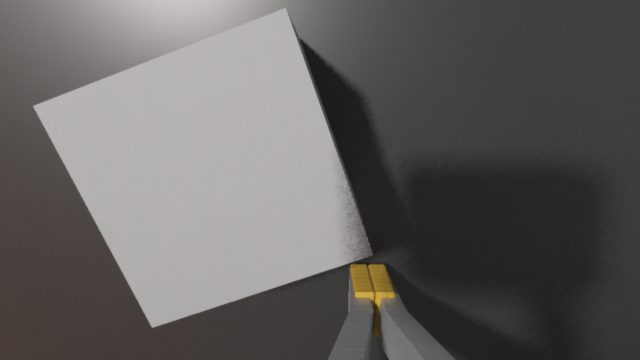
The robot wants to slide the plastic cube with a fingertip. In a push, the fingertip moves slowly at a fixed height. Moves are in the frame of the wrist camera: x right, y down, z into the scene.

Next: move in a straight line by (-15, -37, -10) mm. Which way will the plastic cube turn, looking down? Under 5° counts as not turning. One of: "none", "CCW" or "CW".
CCW
